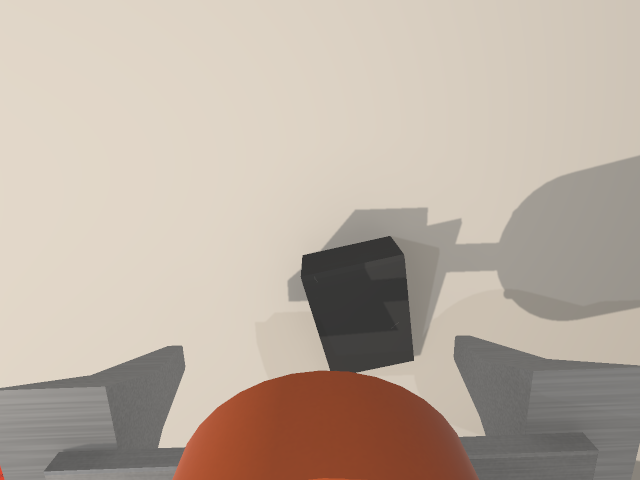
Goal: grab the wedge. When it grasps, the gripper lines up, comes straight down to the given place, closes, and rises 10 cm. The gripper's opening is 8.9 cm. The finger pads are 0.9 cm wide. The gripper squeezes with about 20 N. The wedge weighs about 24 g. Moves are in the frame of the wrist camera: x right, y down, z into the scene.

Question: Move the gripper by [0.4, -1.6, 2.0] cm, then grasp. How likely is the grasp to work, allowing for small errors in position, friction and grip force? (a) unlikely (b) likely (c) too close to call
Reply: b
